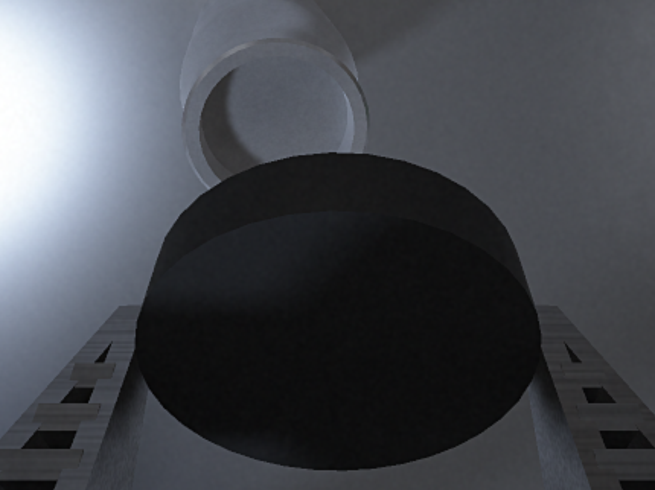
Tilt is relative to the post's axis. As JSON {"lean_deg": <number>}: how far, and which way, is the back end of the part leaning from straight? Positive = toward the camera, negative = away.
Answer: {"lean_deg": -13}
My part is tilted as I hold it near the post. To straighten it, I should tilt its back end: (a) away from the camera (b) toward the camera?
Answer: b
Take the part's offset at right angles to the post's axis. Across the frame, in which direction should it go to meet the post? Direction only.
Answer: left
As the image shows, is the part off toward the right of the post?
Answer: Yes
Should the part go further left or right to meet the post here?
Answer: left
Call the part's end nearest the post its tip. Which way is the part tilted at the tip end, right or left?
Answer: Right
